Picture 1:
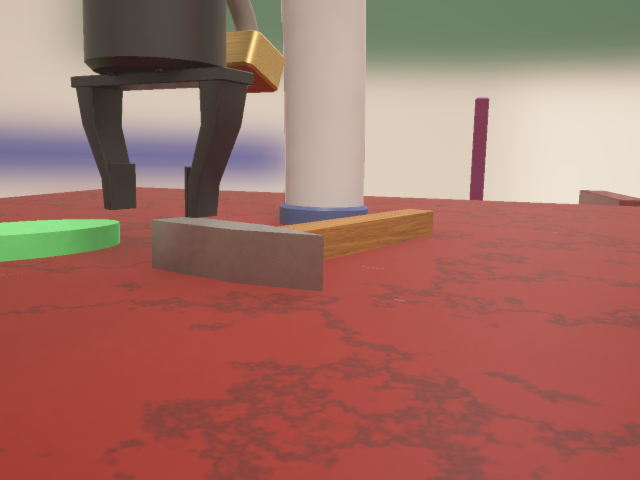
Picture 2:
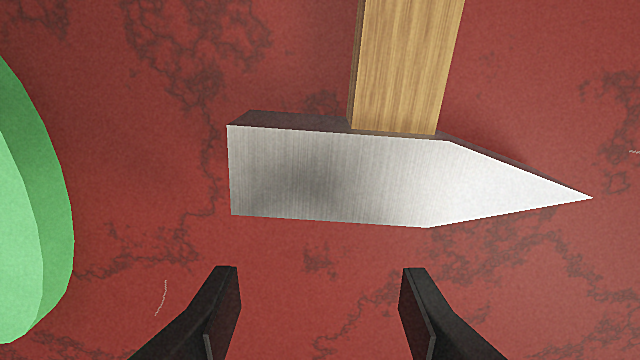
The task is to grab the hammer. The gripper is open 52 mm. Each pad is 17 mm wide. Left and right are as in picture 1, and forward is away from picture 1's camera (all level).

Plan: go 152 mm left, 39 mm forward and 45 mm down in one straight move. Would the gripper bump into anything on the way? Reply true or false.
true
